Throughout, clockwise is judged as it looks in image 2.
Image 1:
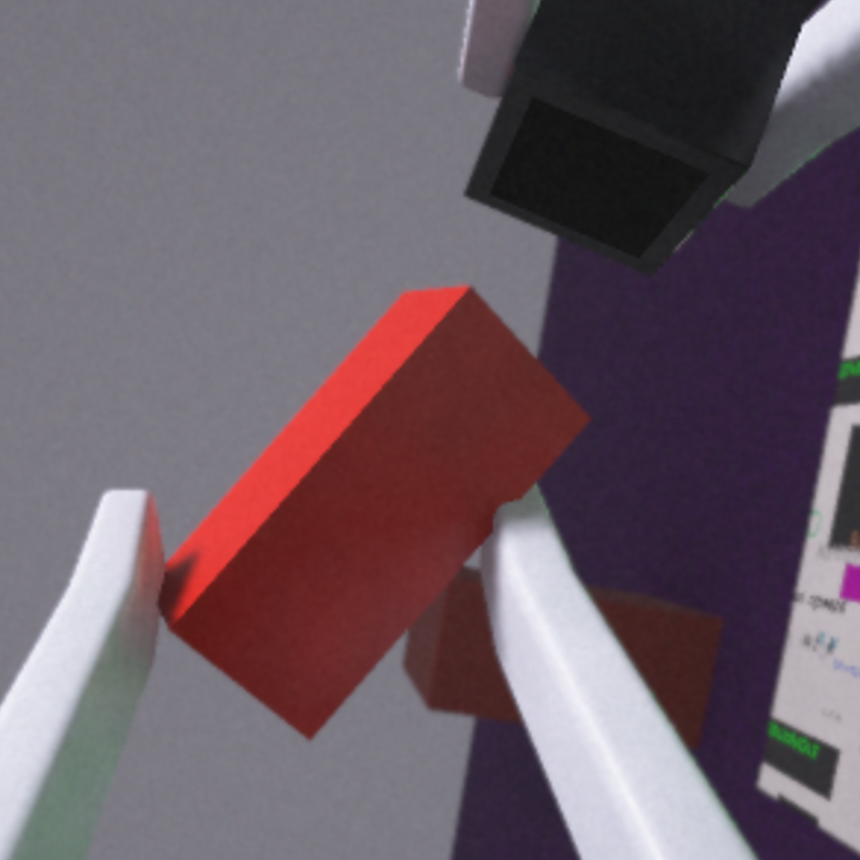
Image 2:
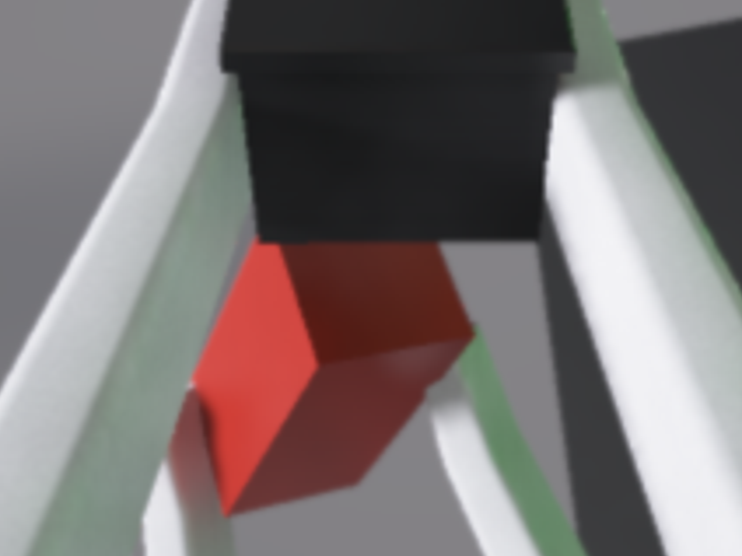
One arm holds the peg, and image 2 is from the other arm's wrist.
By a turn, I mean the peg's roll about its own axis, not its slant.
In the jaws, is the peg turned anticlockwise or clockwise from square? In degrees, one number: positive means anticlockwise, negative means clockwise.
21
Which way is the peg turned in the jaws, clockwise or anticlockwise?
anticlockwise
